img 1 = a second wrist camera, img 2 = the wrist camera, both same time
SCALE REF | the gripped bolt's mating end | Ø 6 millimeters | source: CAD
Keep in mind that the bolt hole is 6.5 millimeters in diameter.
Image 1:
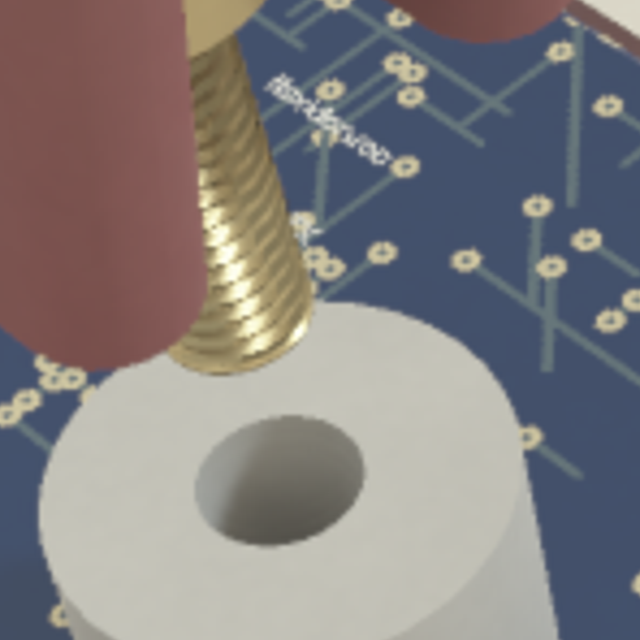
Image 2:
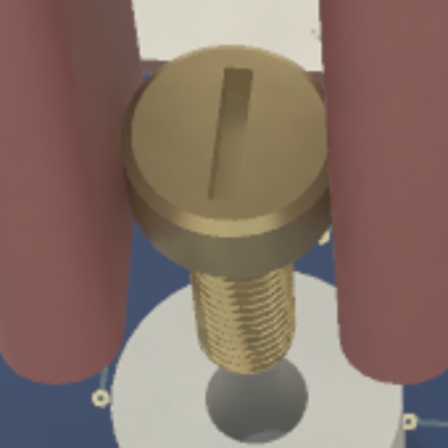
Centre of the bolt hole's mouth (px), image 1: (279, 480)
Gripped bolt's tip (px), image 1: (236, 317)
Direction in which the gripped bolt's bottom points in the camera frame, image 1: [0.15, 0.60, 0.78]
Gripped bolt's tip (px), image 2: (246, 331)
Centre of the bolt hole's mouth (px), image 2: (256, 397)
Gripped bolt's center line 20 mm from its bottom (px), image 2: (233, 162)
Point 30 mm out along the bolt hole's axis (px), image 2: (212, 155)
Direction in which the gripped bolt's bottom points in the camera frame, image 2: [-0.06, 0.35, 0.93]
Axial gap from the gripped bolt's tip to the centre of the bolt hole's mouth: 9 mm
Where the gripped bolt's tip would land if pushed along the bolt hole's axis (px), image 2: (258, 395)
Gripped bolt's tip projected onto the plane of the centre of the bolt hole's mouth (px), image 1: (280, 483)
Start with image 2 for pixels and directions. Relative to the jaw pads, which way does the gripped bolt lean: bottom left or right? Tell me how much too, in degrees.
Left, 2°
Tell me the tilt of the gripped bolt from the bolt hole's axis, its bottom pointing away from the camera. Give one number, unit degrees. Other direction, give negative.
1
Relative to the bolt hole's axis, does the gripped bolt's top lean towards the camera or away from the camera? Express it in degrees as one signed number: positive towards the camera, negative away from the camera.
1
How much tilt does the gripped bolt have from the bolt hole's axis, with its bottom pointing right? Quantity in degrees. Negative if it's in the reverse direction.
-3
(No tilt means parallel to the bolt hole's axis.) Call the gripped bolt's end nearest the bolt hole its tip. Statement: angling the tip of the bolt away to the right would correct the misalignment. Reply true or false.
true
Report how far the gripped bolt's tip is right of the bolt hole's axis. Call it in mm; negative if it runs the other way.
0
